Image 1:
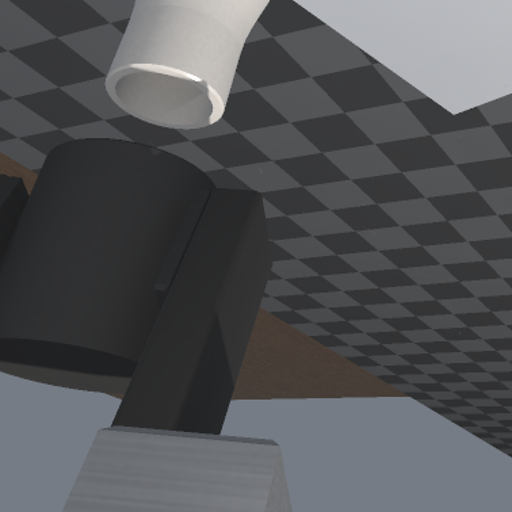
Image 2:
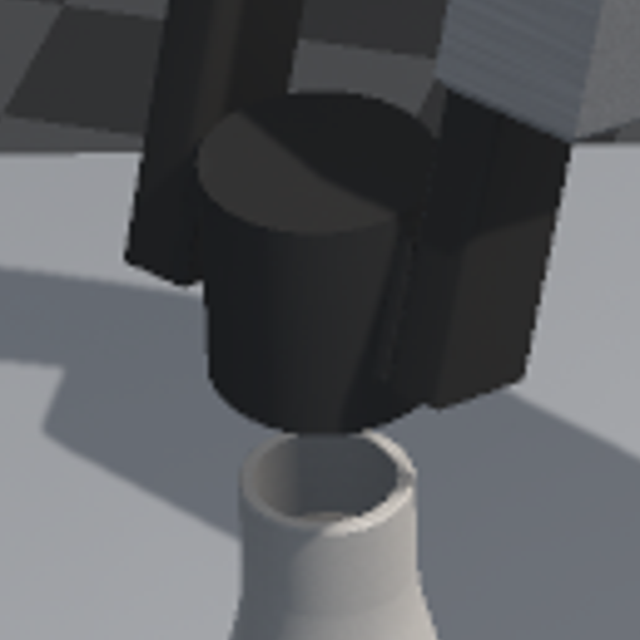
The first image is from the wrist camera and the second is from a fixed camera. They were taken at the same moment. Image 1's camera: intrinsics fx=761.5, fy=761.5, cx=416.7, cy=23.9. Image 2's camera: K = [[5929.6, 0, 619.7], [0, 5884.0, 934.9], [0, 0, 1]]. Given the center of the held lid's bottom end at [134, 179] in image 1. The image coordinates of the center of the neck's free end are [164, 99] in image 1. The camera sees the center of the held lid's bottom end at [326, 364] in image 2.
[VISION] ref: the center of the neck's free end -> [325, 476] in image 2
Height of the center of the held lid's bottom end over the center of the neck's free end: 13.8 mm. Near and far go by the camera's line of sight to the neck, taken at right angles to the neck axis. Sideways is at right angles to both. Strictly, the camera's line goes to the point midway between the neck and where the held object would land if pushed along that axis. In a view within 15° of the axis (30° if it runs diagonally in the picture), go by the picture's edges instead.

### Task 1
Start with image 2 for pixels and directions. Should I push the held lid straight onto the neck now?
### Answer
Yes. It's lined up and straight, so guide it straight on.
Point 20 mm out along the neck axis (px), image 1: [121, 224]
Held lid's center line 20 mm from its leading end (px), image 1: [83, 326]
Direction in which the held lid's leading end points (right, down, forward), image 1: [0.08, -0.78, 0.62]
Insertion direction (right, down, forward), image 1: [0.09, -0.78, 0.62]
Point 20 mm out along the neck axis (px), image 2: [319, 318]
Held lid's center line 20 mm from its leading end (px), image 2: [320, 201]
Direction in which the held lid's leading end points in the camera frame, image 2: [0.00, 0.73, 0.69]
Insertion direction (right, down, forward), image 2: [0.00, 0.73, 0.69]
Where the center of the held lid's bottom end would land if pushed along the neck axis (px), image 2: [330, 472]
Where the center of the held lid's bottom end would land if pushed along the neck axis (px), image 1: [163, 96]

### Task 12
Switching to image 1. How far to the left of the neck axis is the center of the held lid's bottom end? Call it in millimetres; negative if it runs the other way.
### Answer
0.3

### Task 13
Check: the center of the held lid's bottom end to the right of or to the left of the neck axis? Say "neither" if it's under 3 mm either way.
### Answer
neither
